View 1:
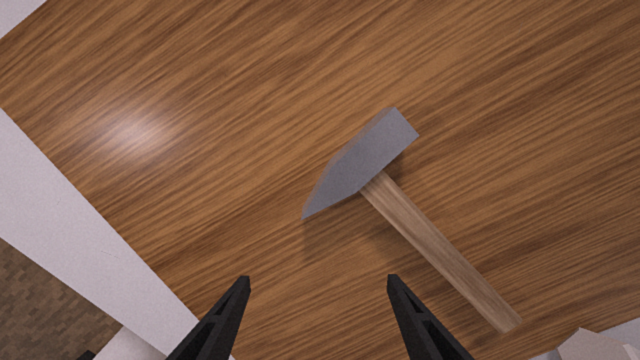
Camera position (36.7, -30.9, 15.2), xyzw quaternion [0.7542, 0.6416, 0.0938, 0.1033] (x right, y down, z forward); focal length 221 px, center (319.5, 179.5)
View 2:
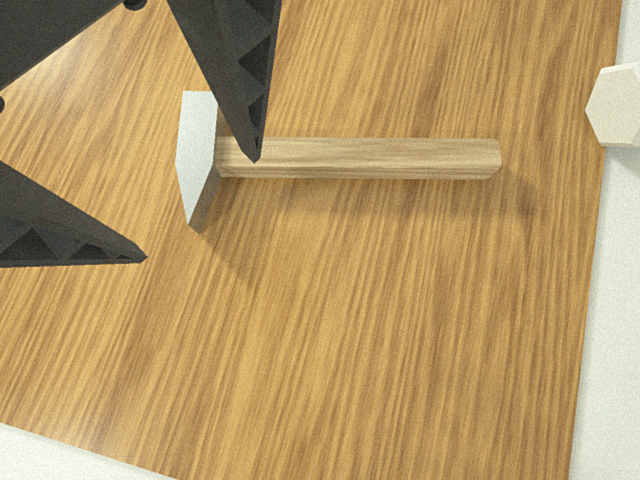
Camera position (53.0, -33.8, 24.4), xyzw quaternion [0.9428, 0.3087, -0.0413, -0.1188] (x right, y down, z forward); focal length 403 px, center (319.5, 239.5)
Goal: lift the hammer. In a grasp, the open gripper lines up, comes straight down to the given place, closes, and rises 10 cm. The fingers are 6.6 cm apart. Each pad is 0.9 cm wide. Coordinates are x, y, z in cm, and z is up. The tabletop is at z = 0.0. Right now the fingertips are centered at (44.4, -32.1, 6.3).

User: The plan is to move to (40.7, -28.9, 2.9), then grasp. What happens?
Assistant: The fingers miss it, and close on air.

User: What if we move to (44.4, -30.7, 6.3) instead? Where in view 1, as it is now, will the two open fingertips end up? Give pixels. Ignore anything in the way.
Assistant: (278, 279) and (416, 278)

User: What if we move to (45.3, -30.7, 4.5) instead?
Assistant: (288, 271) and (404, 270)

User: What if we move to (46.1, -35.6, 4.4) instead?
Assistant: (209, 291) and (320, 290)

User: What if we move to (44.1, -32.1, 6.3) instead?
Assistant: (248, 278) and (386, 277)

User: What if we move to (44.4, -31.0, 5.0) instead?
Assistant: (277, 263) and (400, 262)

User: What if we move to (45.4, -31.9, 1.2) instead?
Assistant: (278, 243) and (370, 242)
